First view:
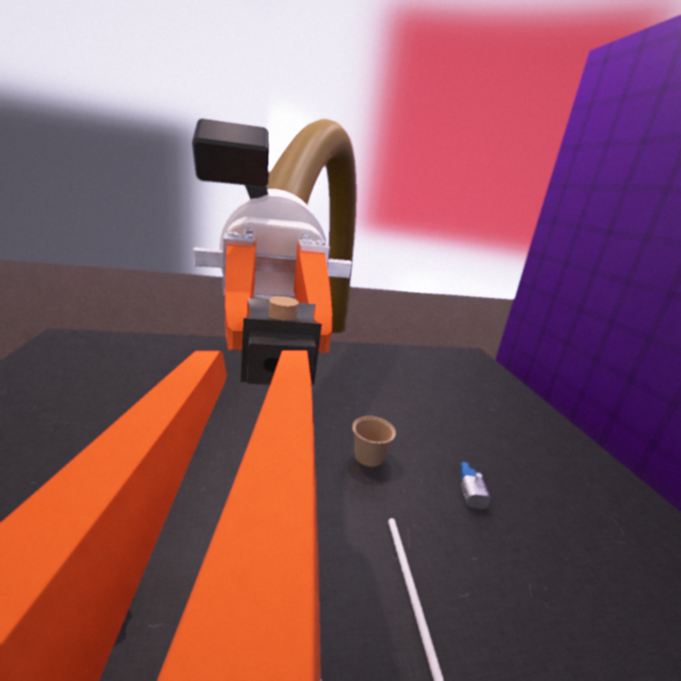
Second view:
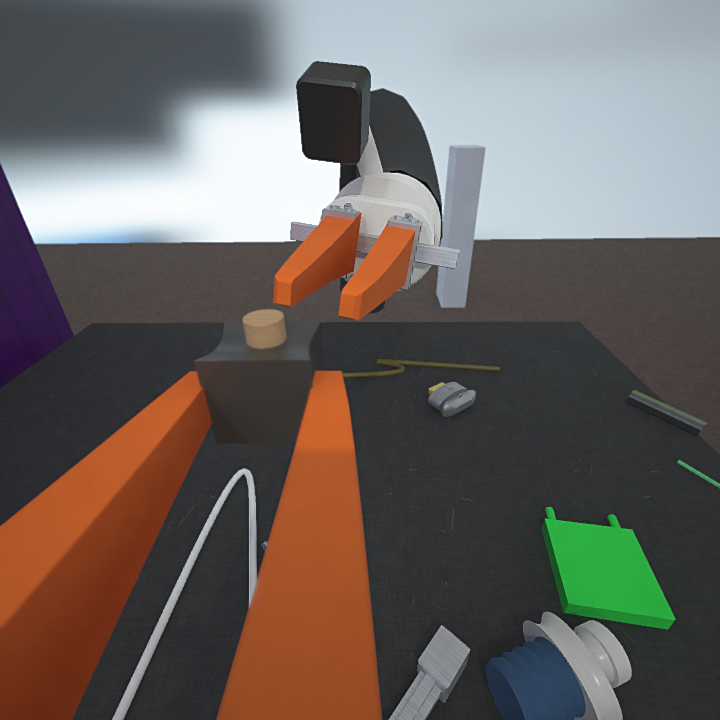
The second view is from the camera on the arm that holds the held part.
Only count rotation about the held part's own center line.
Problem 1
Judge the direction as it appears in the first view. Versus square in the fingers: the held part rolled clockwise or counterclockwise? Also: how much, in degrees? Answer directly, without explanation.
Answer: Clockwise, 0.8°
